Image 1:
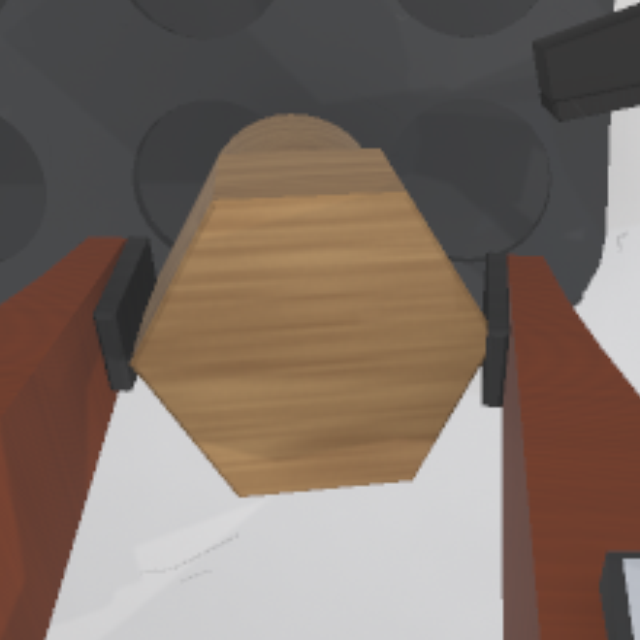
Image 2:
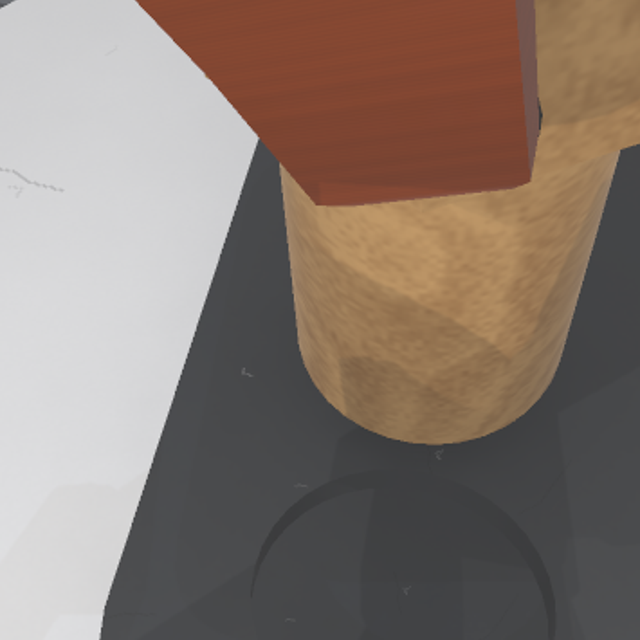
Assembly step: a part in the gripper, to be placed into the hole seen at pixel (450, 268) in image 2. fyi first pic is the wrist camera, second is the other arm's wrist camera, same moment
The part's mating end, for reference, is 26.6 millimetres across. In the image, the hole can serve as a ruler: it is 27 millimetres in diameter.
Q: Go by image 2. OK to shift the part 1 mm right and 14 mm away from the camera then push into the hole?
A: Not yet. Swing the part's rear end 3° right and 11° away from the camera, pivoting on its tip. Then make that move, and slide it straight in.
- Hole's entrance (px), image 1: [216, 184]
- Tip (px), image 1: [294, 198]
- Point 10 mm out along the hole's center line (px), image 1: [201, 194]
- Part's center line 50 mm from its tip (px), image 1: [311, 302]
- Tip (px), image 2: [429, 324]
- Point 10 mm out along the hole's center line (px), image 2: [463, 202]
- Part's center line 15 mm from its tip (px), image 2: [436, 237]
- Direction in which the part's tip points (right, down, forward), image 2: [0.05, 0.51, 0.86]
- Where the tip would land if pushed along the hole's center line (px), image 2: [422, 357]
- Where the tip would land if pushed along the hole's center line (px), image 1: [299, 192]

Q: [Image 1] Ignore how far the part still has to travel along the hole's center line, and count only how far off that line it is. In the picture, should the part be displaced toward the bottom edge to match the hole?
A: No

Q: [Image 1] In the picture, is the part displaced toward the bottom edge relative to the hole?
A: Yes
